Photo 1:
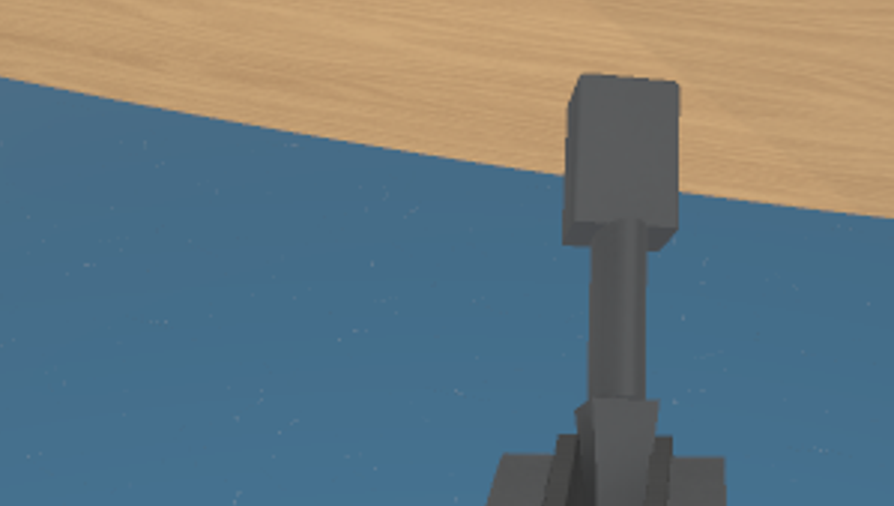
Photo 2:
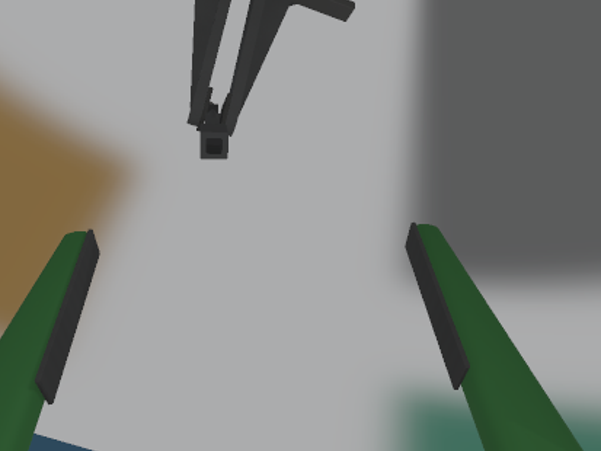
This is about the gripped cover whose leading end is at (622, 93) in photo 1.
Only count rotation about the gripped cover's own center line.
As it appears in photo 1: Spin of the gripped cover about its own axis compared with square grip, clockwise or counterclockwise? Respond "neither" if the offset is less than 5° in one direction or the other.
clockwise
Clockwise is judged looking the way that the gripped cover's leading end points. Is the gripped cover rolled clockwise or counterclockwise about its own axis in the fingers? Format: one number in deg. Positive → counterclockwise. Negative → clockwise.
-15.7
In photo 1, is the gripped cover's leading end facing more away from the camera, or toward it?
away
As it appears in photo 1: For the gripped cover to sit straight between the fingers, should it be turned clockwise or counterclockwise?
counterclockwise
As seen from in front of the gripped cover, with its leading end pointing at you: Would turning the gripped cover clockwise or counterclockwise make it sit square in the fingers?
clockwise
